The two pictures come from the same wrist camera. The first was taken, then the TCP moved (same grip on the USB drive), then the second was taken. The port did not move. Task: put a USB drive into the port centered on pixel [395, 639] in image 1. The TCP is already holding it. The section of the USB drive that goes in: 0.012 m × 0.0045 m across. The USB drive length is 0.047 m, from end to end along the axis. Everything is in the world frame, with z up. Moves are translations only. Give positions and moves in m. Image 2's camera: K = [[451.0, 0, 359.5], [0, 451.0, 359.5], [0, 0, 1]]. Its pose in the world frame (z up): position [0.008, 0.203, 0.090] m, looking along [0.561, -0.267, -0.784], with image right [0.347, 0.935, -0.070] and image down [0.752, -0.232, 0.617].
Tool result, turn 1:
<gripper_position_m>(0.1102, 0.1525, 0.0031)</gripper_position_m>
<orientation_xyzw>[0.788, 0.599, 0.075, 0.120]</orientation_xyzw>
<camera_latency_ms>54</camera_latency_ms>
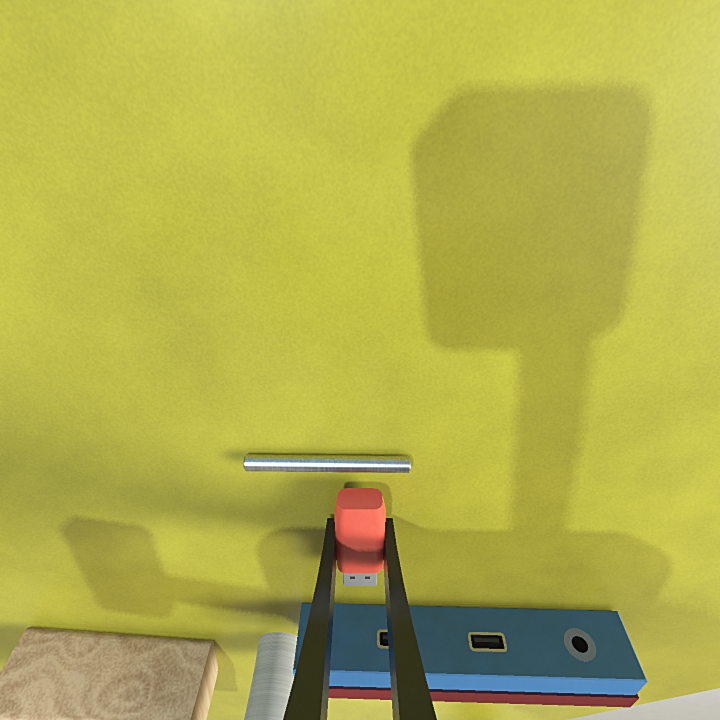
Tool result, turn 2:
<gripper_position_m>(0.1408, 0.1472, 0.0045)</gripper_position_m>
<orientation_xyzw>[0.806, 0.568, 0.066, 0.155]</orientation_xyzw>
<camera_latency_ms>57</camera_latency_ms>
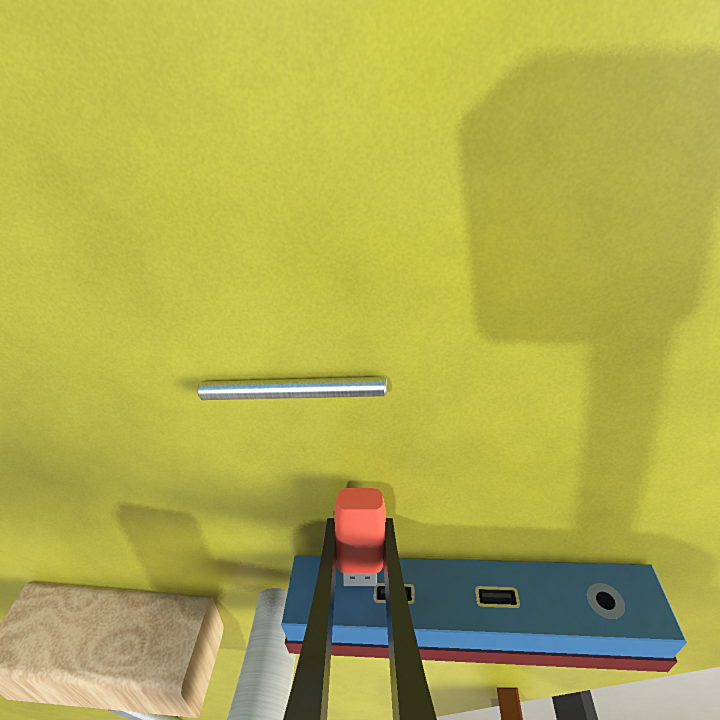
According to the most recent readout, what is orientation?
[0.806, 0.568, 0.066, 0.155]
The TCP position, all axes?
(0.1408, 0.1472, 0.0045)
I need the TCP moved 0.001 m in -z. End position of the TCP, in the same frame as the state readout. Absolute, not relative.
(0.1408, 0.1472, 0.0035)
